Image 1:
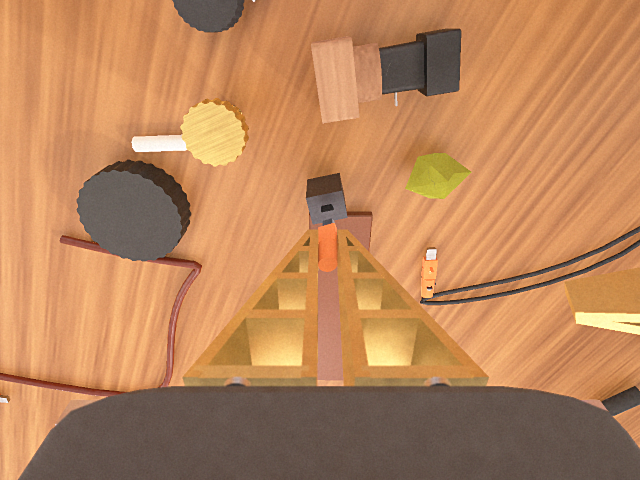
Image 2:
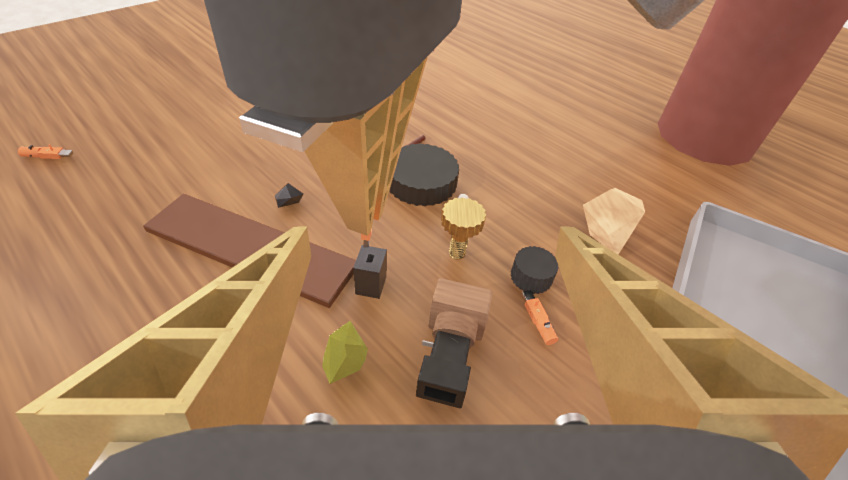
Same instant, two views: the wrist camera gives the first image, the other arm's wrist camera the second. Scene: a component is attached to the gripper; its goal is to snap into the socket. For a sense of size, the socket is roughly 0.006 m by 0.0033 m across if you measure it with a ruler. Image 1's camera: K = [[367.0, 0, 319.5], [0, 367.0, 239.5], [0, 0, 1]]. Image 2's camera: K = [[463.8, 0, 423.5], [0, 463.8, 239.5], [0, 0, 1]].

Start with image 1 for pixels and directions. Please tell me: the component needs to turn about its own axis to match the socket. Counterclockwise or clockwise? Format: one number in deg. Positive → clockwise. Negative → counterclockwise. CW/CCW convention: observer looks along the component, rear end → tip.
6
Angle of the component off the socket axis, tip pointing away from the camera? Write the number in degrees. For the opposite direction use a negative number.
0
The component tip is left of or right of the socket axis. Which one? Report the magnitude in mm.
0 mm
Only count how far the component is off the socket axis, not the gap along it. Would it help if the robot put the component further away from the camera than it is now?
No
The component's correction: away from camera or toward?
Toward the camera.
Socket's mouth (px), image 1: [326, 208]
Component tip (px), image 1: [328, 221]
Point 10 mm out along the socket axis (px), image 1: [327, 218]
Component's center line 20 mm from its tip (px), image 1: [327, 246]
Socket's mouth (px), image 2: [370, 258]
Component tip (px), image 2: [366, 244]
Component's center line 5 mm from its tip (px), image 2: [366, 237]
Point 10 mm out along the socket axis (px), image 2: [369, 245]
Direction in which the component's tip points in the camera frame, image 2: [-0.07, 0.70, 0.71]
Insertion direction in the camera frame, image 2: [-0.06, 0.68, 0.73]
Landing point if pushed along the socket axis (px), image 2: [367, 257]
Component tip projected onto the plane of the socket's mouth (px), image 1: [327, 211]
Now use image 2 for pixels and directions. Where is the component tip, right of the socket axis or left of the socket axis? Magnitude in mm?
2 mm left
